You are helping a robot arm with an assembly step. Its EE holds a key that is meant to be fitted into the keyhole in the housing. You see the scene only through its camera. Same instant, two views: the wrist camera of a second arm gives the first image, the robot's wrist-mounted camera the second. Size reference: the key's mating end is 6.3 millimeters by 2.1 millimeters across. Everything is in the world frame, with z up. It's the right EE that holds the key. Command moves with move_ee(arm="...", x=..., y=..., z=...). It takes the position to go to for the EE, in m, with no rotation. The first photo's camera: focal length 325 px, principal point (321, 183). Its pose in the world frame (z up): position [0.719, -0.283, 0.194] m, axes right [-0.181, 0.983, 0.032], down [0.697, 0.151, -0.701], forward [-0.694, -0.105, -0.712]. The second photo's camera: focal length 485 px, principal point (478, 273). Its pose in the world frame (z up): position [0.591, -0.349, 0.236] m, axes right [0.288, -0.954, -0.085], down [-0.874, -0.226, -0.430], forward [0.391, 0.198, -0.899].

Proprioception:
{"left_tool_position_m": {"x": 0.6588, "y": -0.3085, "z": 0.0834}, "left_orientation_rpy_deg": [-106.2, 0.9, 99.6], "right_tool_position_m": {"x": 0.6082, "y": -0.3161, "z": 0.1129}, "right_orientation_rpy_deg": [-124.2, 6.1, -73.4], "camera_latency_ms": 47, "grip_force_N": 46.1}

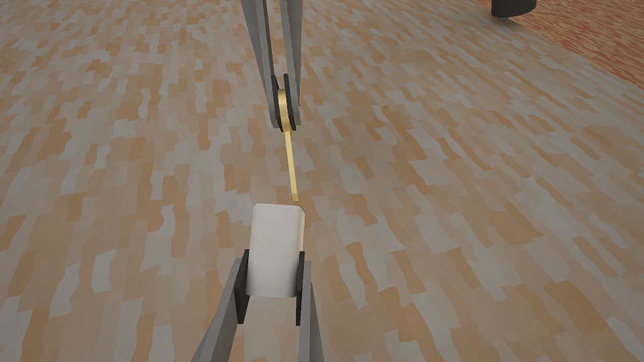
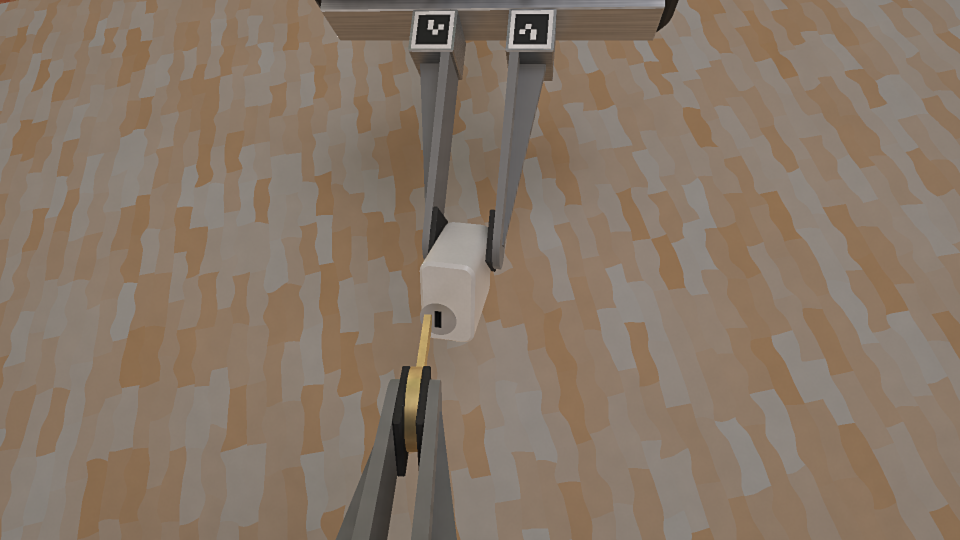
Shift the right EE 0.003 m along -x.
move_ee(arm="right", x=0.6052, y=-0.3161, z=0.1129)
